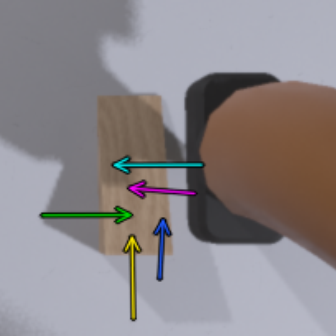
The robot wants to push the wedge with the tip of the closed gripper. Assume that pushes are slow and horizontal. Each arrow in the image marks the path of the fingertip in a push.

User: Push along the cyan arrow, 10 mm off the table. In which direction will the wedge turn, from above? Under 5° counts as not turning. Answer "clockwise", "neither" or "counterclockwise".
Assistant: counterclockwise

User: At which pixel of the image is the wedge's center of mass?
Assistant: [132, 195]

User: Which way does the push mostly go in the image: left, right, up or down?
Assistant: left

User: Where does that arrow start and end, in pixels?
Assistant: From [202, 164] to [114, 165]
